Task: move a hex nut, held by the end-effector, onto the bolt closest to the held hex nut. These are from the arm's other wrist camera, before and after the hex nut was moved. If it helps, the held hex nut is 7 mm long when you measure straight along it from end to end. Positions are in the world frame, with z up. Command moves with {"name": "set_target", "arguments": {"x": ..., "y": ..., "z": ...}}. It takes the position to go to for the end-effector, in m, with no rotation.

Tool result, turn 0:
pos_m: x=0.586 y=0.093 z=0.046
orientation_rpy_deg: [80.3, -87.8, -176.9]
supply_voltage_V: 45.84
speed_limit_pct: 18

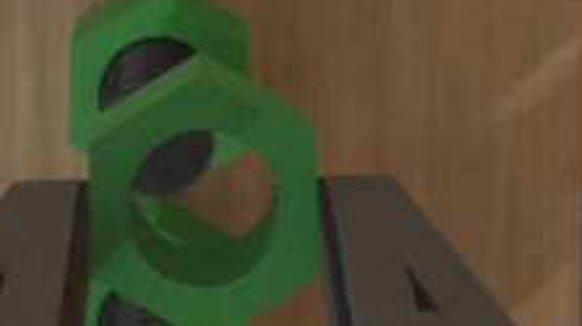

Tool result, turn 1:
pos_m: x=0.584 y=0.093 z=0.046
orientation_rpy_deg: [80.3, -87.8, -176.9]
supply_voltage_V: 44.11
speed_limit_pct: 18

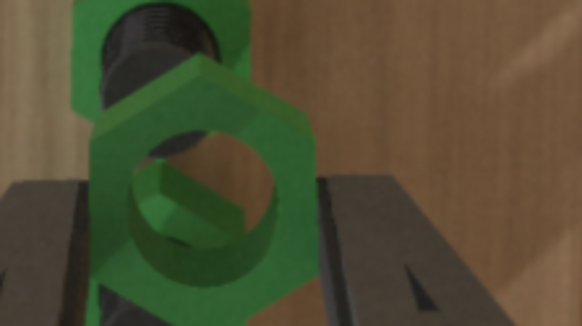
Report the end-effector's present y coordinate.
0.093
